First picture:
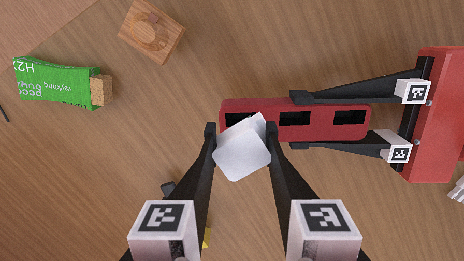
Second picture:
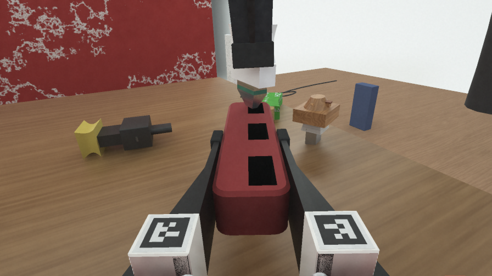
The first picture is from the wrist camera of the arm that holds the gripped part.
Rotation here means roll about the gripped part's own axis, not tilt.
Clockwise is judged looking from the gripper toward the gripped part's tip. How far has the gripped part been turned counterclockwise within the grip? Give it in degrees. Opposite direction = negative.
31
